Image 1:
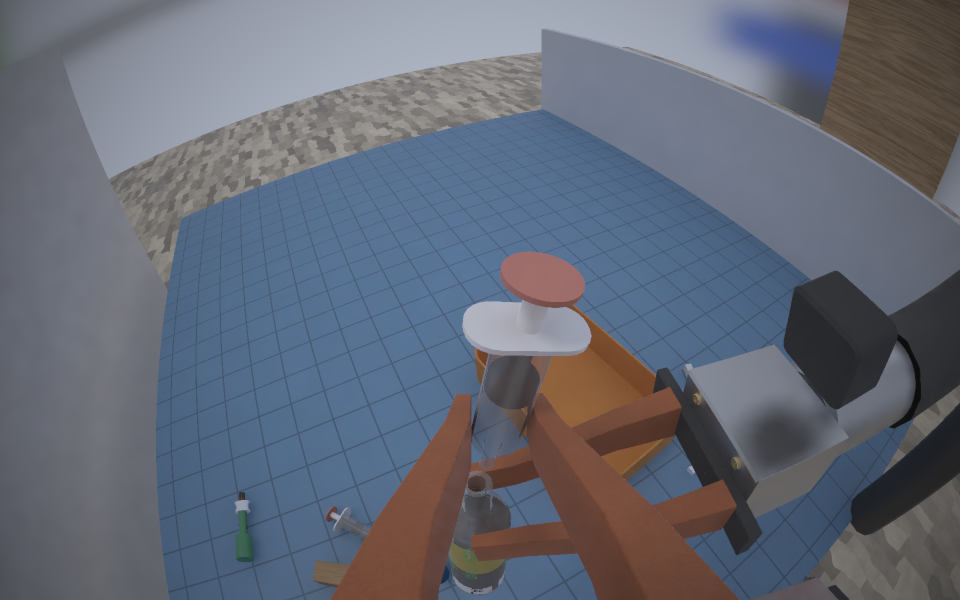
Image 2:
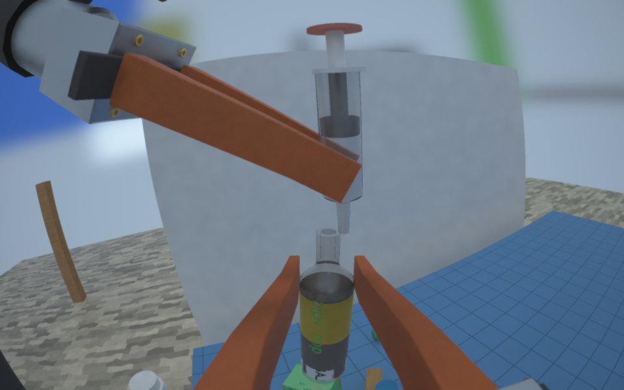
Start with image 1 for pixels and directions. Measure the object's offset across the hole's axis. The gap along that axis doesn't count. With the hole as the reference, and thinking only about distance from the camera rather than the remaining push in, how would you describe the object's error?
Further from the camera than the target

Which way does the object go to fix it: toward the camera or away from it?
Toward the camera, 6.8 mm.

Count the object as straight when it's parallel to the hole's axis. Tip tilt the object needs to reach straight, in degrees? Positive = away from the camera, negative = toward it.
-4°

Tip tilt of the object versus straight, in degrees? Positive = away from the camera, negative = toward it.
+4°

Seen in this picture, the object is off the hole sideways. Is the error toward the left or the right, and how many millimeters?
Toward the right, 3.1 mm

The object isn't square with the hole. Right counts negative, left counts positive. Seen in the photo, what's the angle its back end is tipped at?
-9°
